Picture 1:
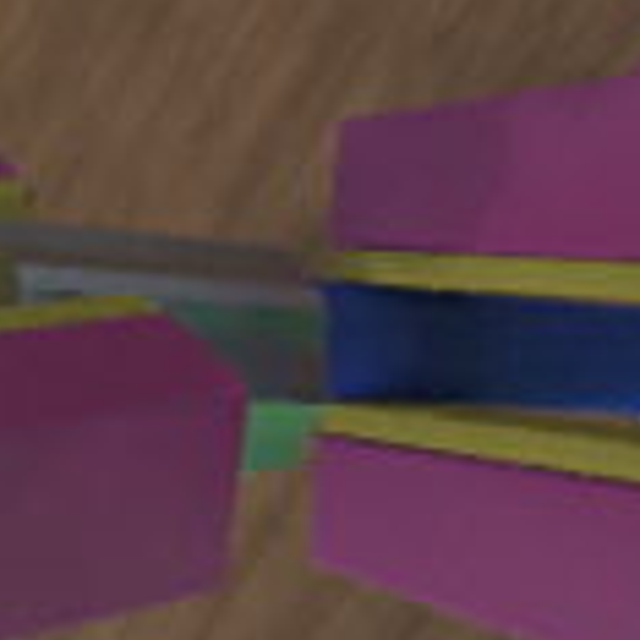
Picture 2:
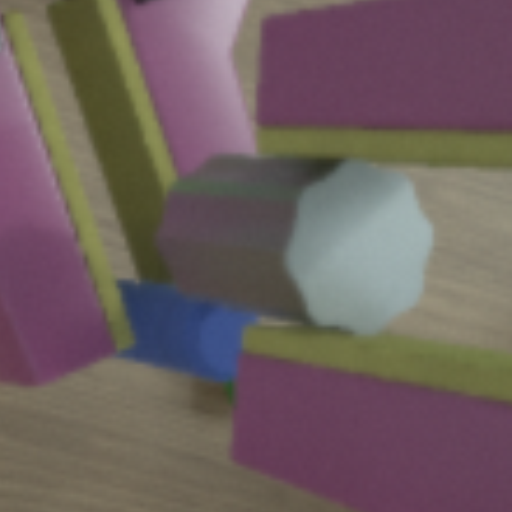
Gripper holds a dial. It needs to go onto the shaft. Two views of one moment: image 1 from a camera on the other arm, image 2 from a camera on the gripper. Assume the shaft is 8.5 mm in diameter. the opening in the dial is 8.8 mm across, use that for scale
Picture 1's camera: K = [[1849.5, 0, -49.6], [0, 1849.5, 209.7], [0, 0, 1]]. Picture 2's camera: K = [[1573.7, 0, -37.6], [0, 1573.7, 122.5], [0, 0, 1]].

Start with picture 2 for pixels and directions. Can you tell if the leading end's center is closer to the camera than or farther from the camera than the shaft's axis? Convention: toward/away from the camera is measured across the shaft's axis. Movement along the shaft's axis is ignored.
closer

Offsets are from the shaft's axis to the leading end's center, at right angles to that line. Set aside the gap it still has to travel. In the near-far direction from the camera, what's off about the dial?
It's too near the camera.

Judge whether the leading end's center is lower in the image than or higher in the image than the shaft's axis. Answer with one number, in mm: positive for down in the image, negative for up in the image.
-10.0

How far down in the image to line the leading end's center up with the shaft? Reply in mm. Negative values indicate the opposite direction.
10.0
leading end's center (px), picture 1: [263, 360]
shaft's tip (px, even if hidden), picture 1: [199, 330]
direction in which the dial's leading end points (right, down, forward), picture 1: [0.90, 0.09, 0.43]
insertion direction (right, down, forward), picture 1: [0.89, 0.09, 0.46]
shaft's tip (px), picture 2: [228, 338]
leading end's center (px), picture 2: [222, 231]
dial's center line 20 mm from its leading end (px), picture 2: [353, 246]
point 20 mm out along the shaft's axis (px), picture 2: [355, 362]
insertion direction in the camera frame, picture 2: [-0.38, 0.03, 0.92]
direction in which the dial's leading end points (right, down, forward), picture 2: [-0.39, 0.00, 0.92]
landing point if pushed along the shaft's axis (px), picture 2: [209, 230]
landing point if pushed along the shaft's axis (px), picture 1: [293, 362]
